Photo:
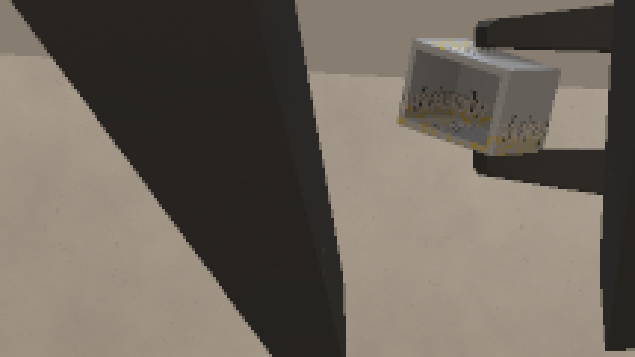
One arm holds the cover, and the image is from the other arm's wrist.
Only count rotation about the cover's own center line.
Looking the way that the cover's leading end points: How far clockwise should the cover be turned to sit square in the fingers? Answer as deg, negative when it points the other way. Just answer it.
15

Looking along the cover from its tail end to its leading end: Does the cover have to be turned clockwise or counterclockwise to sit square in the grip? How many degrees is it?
clockwise, 15°
